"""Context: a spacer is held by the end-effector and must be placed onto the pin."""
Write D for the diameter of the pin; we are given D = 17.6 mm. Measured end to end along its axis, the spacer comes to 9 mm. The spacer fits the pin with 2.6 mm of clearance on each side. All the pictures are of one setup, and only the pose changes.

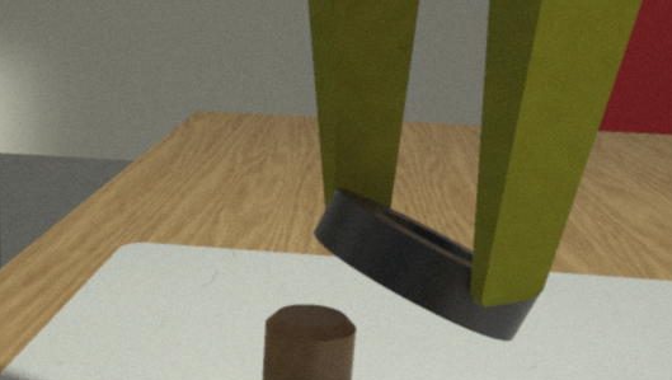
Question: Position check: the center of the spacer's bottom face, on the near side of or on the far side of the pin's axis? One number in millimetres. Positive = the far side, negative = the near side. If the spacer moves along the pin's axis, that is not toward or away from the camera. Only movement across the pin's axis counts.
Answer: -2.2
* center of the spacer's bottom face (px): (411, 284)

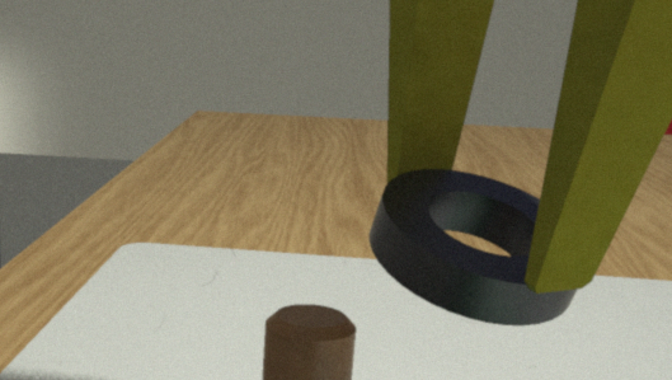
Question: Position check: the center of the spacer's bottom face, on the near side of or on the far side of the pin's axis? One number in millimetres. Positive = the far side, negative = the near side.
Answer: +14.6
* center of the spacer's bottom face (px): (469, 262)
